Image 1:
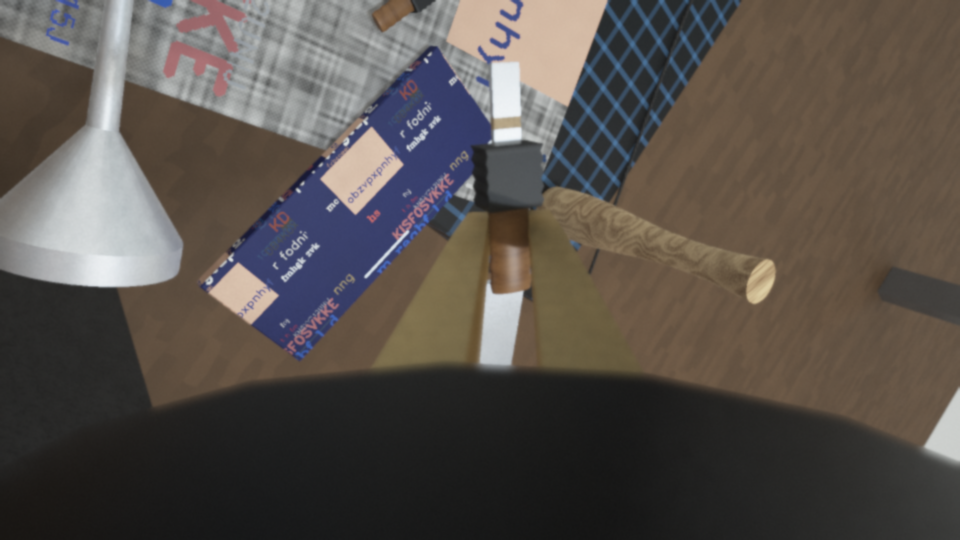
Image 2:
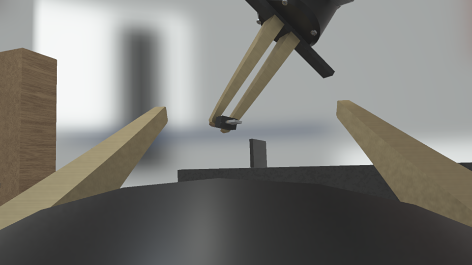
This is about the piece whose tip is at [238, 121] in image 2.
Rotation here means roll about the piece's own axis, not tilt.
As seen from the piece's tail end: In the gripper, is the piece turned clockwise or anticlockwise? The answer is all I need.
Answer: Clockwise

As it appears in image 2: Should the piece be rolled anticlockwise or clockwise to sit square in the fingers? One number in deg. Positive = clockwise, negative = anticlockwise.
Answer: +25

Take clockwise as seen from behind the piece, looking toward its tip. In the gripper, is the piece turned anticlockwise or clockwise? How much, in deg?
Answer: Clockwise, 25°
